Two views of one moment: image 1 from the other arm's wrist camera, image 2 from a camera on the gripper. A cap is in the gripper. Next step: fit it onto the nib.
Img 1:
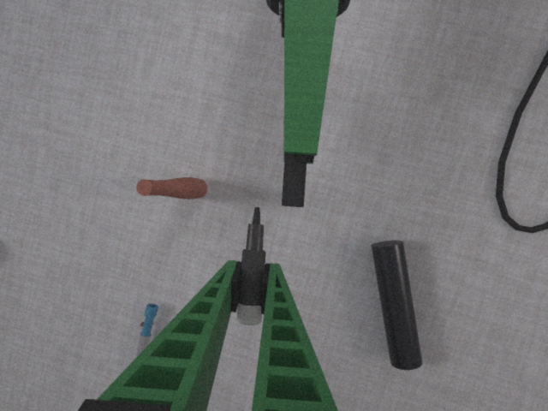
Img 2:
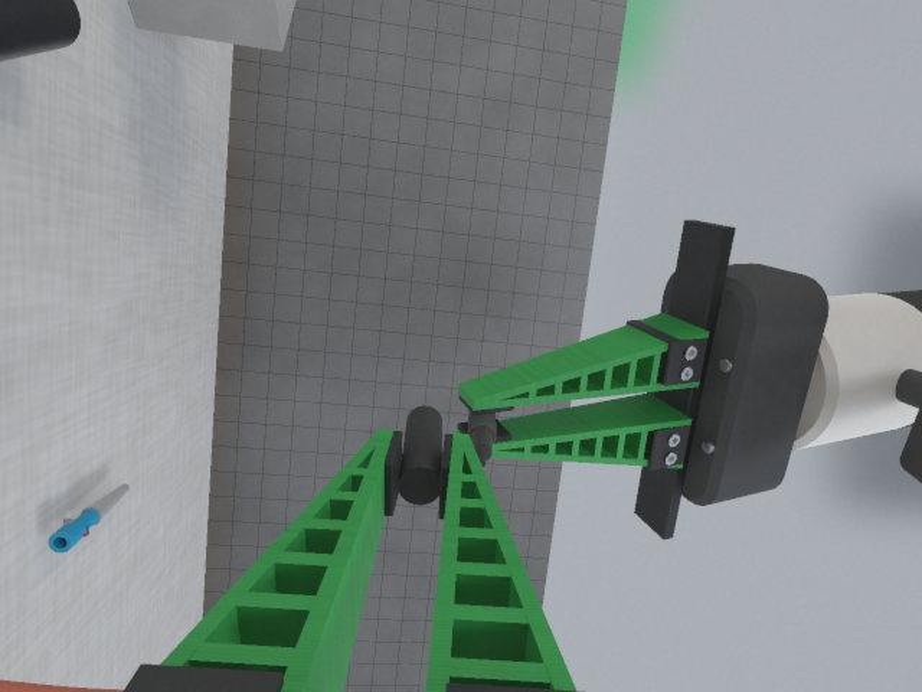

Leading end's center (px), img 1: (292, 206)
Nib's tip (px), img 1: (257, 207)
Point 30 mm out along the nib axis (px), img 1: (262, 134)
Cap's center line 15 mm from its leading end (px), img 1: (294, 173)
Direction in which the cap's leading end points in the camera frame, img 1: [-0.07, 1.00, -0.01]
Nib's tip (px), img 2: (481, 464)
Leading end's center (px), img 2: (424, 421)
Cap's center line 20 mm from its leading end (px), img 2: (422, 458)
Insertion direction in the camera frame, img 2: [0.03, -0.34, 0.94]
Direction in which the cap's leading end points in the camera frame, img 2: [-0.03, -0.34, 0.94]
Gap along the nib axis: 2.7 mm
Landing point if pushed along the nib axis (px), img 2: (425, 417)
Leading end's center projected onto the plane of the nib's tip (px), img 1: (292, 212)
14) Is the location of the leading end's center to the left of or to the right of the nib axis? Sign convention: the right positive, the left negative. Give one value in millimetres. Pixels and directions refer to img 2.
-17.7
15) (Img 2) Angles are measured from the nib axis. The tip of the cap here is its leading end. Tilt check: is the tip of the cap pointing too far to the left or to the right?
left
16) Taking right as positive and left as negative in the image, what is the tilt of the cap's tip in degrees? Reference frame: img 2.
-4°
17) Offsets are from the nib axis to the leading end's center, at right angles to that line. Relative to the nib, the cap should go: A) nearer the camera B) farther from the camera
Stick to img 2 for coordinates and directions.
B
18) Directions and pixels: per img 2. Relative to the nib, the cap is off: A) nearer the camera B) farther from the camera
A
